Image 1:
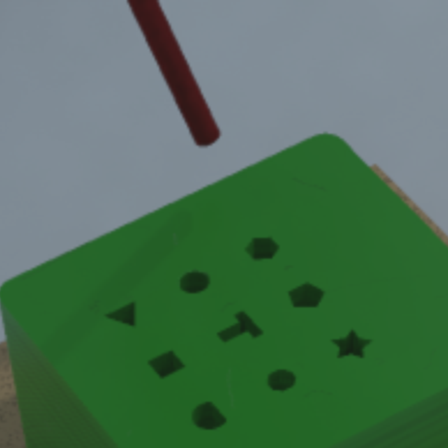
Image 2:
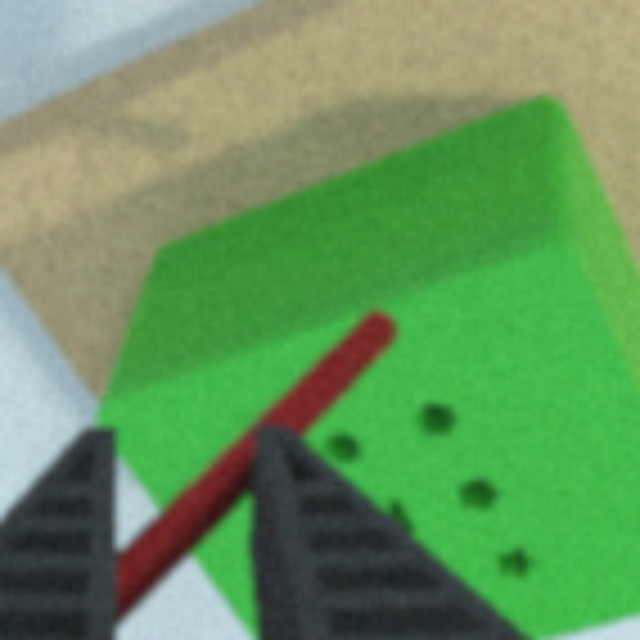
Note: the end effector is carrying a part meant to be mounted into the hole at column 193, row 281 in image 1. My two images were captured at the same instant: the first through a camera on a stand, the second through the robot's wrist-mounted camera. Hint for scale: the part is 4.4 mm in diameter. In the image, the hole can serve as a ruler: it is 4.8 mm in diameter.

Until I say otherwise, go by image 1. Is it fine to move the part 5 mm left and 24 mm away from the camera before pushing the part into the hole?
Not yet. That move goes the wrong way. Swing the part's rear end 18° right and 12° toward the camera, pivoting on its leading end. Move the part 5 mm left and 24 mm toward the camera. Then guide it straight in.
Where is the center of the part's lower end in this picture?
(208, 139)
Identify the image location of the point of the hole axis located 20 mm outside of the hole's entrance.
(183, 187)
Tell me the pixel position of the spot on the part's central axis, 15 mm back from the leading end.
(172, 63)
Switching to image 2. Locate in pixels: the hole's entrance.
(342, 449)
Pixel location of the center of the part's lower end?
(380, 327)
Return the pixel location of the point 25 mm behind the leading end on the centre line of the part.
(283, 425)
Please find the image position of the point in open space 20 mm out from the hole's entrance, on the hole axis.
(323, 566)
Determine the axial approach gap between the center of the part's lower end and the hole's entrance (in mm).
7
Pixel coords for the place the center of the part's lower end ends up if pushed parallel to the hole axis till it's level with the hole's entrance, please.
(385, 288)
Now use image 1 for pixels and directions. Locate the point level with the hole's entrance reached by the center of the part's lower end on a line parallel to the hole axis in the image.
(212, 173)
